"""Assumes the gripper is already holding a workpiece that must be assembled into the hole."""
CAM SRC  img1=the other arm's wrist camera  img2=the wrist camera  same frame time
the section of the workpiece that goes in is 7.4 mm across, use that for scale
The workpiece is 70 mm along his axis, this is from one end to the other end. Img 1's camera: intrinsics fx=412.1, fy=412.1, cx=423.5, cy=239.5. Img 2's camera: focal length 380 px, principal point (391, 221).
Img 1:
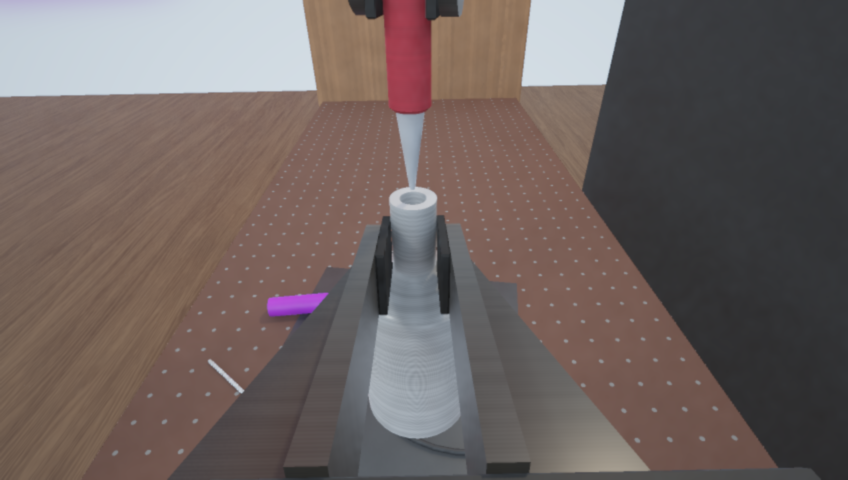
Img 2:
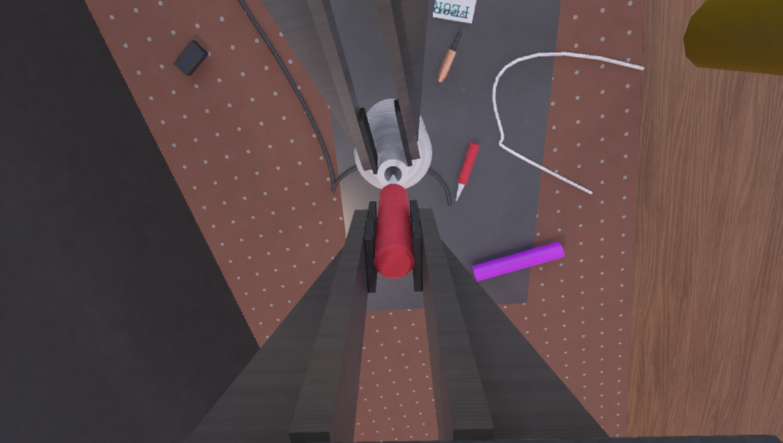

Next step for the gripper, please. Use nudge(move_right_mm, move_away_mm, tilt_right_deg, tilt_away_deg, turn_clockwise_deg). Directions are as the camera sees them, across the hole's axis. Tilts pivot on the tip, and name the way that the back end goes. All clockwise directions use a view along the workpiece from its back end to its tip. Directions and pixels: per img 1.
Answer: nudge(0.1, 0.2, 0, 0, 0)
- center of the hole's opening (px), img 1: (413, 198)
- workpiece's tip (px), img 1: (412, 188)
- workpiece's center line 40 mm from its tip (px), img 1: (407, 29)
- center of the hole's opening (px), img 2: (393, 174)
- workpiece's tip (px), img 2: (393, 176)
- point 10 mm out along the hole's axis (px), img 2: (393, 182)
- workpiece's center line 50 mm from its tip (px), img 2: (393, 229)
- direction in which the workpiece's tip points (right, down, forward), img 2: [0.00, -0.43, 0.90]
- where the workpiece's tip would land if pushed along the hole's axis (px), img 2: (393, 174)
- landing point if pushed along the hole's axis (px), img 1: (412, 198)
